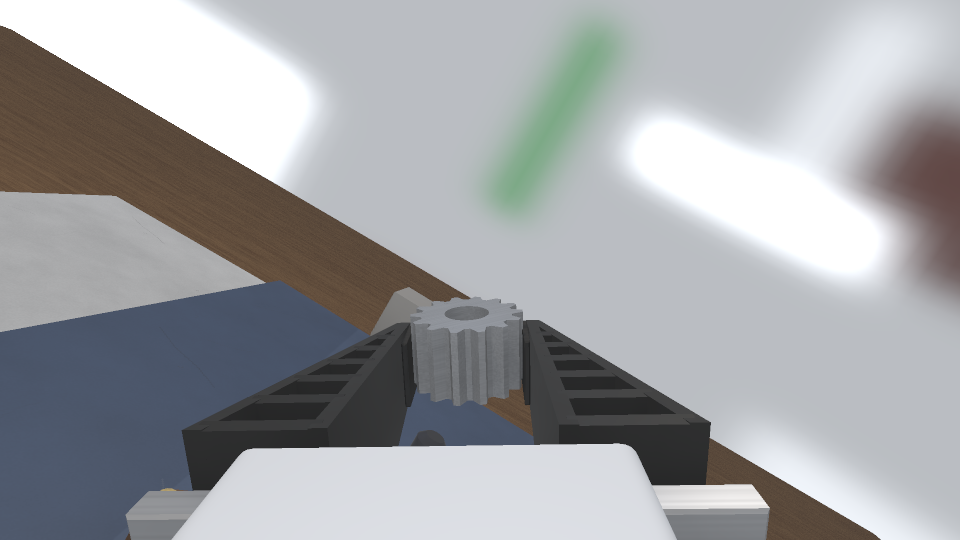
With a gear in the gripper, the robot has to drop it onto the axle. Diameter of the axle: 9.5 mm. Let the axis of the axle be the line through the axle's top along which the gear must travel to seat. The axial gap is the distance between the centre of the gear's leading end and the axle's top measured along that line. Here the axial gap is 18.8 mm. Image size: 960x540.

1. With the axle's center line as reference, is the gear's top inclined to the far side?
No
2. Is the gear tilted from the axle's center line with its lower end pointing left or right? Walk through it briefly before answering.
Lower end at (469, 379)
10 mm back along its center line: (467, 345)
If it were straight, that would be at (487, 349)
The difference has a component of 18.2 px left
At about 3.62 px/mm, that's 18.2 / 3.62 = 5.0 mm
Its top leans asin(5.0 / 10) = 30° that way, so its lower end points right
So: Right
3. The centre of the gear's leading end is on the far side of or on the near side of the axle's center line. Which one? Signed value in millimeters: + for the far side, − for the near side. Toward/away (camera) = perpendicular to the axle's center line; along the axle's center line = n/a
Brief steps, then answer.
Lower end at (469, 379), axle at (435, 436)
Gap along the axis ≈ 18.8 mm
Pushed straight on, it lands at (435, 434)
Its miss has a component of 1.8 px to the far side
Scale that way ≈ 1.51 px/mm
Offset = 1.8 / 1.51 = 1.2 mm
So: +1.2
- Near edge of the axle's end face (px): (433, 440)
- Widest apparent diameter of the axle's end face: 20 px
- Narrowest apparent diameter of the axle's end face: 9 px
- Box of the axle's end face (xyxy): [426, 429, 444, 442]
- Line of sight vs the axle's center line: 66°
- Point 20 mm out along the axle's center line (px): (471, 377)
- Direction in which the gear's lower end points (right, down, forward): [0.03, 0.97, 0.24]
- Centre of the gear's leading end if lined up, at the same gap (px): (469, 380)
